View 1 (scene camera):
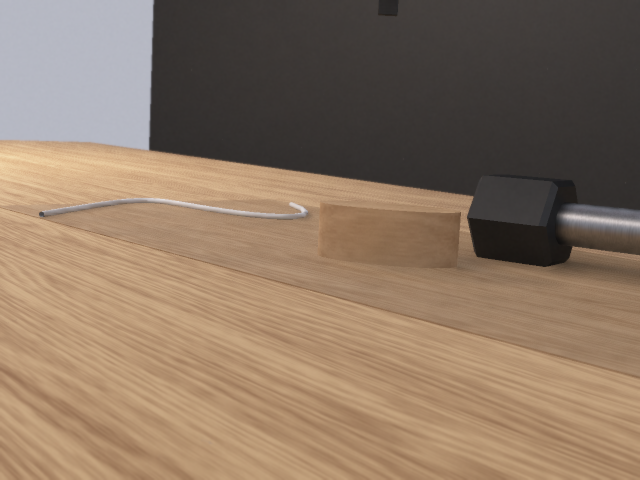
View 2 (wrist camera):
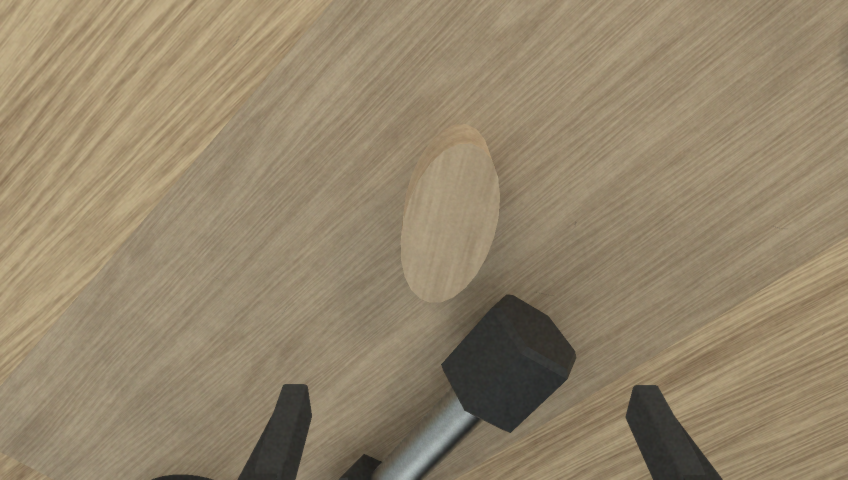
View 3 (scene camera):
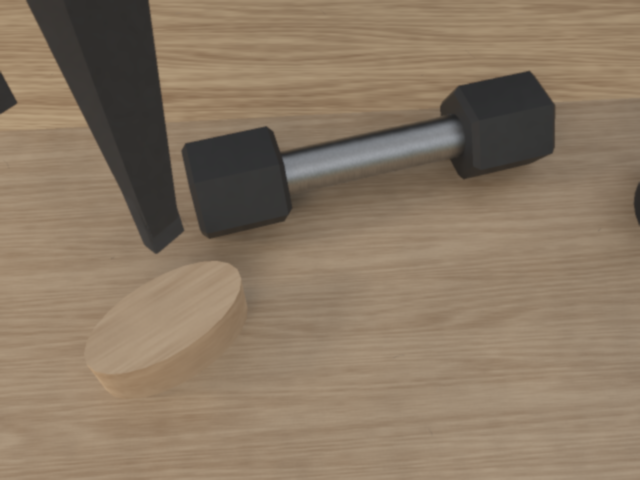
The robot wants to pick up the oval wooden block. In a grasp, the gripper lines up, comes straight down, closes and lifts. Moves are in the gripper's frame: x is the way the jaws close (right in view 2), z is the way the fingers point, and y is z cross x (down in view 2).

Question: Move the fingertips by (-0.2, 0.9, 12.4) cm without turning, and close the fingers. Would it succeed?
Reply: Yes

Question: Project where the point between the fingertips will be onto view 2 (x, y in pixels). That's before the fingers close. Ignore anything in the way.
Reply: (444, 216)

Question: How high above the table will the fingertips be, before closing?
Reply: 1.1 cm

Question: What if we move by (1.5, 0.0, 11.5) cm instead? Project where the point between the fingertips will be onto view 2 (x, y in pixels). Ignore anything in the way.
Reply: (483, 205)

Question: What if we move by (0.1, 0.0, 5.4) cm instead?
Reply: (460, 280)

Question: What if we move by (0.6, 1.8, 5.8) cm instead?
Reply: (472, 318)
